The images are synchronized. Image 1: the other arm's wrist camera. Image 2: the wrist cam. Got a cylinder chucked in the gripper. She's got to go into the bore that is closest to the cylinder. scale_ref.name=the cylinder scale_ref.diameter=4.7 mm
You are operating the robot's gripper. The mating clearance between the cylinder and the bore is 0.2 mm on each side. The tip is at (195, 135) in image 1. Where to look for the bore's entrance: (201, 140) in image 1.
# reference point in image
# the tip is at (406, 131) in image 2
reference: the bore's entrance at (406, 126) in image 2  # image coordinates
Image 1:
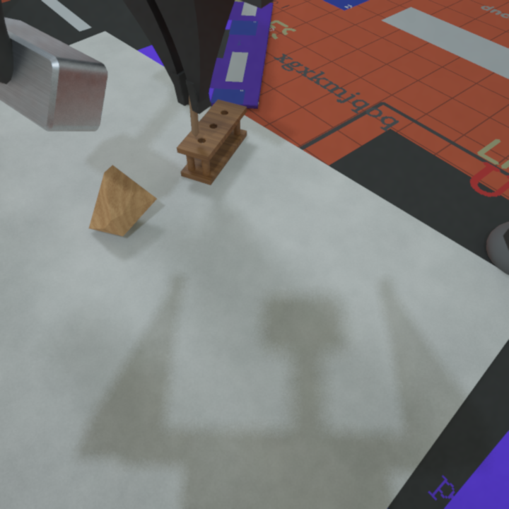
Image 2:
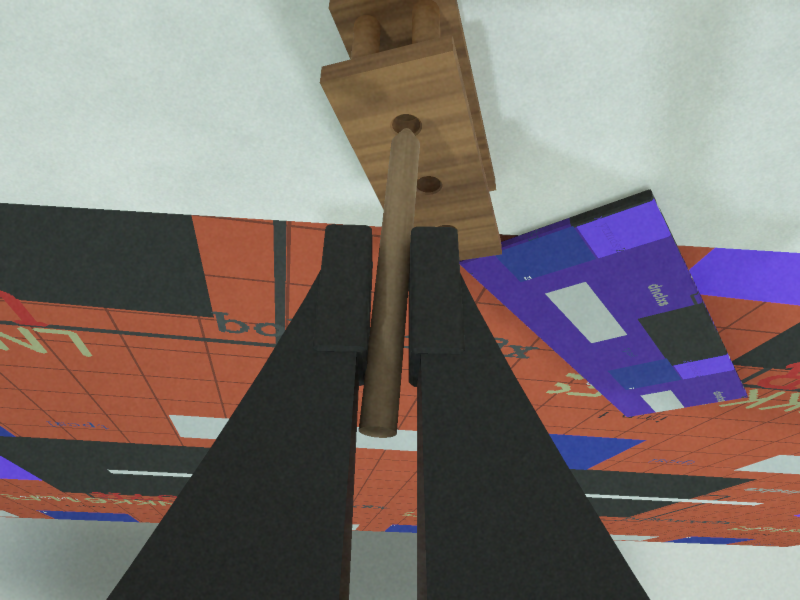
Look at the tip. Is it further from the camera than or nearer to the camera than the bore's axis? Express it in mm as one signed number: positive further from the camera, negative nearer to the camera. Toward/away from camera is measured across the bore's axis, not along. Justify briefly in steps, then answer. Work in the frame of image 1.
Image 1: tip at (195, 135), bore at (201, 140)
Image 2: tip at (406, 131), bore at (406, 126)
Let g be the gap along the axis, d the offset away from image 1's camera, and s the offset to the right in image 1
s ≈ -3.5 mm
In image 1 it looks 3.0 mm out along the axis: 0.8 g + 0.6 d = 3.0
In image 2 it looks 0.1 mm across the axis (right is positive): 0.75 d - 0.66 s = 0.1
Solving: g = 6.0 mm, d = -2.9 mm
=> -2.9

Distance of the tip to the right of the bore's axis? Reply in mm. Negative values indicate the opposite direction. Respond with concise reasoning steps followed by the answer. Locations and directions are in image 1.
Tip at (195, 135), bore at (201, 140)
Gap along the axis ≈ 6.0 mm
Pushed straight in, it lands at (196, 143)
Its miss has a component of 5.5 px to the left
Scale that way ≈ 1.58 px/mm
Offset = 5.5 / 1.58 = 3.5 mm
=> -3.5

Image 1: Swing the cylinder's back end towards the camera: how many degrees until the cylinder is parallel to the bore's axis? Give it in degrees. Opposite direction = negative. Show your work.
If it were straight, the cylinder would be seen about 53° from end-on
It's seen about 51° from end-on
Its back end leans 53 - 51 = 2° nearer to the camera, so its tip points further from the camera
=> -2

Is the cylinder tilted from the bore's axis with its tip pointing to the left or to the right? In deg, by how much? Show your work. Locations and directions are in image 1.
Tip at (195, 135)
10 mm back along its center line: (194, 122)
If it were straight, that would be at (193, 122)
The difference has a component of 0.7 px to the right
At about 1.66 px/mm, that's 0.7 / 1.66 = 0.4 mm
Its back end leans asin(0.4 / 10) = 2° that way, so its tip points to the left
=> Left, 2 degrees

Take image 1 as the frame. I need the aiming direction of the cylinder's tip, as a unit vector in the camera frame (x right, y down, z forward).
[-0.05, 0.58, 0.81]

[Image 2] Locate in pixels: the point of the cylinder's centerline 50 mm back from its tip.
(378, 425)

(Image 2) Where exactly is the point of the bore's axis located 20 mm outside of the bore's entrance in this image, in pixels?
(405, 215)

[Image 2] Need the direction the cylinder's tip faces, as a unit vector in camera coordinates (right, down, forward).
[0.08, -0.87, 0.49]

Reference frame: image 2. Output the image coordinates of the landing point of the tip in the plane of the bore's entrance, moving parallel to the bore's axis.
(407, 106)
